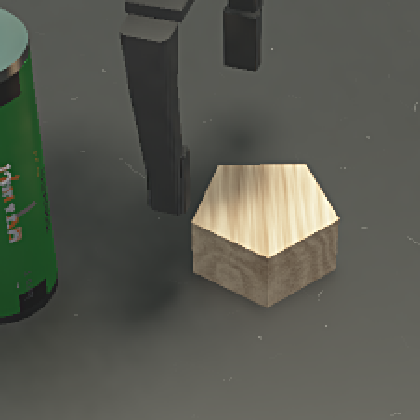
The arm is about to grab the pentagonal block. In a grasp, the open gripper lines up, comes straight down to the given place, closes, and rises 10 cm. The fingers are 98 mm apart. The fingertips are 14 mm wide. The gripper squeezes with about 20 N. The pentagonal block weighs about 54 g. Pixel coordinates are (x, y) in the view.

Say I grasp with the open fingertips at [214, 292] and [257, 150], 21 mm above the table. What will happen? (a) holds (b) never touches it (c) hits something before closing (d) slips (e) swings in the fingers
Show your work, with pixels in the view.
Way in: clear.
The fingers overlap it by 10 mm from their tips.
Width at the pads: 55 mm
Once gripped, the pads press on it about 20° from head-on.
Weight: about 54 g
Center of mass: [264, 230], 13 mm horizontally from the middle of where it's gripped
The pads can hold that.
Answer: a
